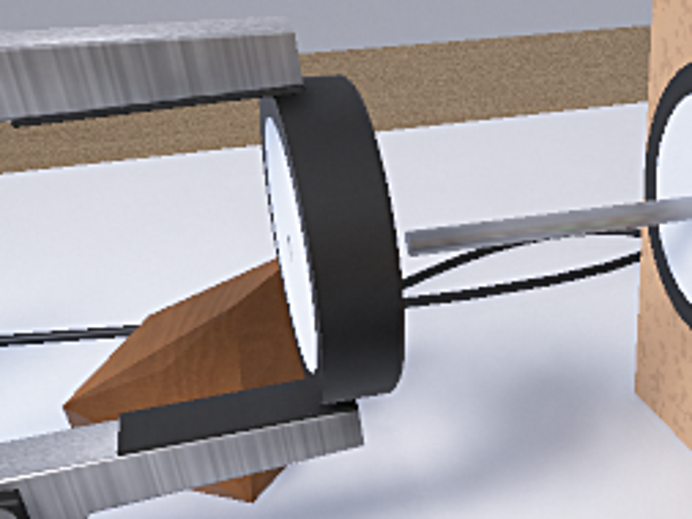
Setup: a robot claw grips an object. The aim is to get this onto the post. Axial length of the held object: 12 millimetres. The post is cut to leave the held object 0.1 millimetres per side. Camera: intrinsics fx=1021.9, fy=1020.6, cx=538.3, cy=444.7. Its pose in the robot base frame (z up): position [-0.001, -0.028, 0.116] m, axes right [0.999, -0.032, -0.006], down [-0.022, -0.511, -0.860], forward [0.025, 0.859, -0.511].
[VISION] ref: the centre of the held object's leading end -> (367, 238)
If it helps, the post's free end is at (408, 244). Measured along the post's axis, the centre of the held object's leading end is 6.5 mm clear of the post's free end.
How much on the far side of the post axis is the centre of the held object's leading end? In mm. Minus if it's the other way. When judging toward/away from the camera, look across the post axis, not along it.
-1.9
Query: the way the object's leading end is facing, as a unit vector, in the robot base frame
[0.95, 0.32, 0.00]
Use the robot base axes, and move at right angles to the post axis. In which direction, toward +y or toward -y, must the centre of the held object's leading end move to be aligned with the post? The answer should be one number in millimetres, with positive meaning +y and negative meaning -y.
1.2
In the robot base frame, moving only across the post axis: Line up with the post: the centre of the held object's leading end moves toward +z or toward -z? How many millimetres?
2.1 mm -z
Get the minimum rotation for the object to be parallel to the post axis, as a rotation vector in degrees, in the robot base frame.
[0, 0, 0]
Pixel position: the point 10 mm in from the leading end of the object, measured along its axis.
(300, 247)
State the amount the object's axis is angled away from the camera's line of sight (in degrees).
80
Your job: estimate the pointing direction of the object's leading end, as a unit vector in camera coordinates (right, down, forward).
[0.94, -0.18, 0.30]
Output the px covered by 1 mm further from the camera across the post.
1.4
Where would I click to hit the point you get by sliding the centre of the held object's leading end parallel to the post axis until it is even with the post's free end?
(409, 233)
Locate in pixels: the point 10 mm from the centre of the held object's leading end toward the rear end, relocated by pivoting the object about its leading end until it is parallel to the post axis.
(300, 247)
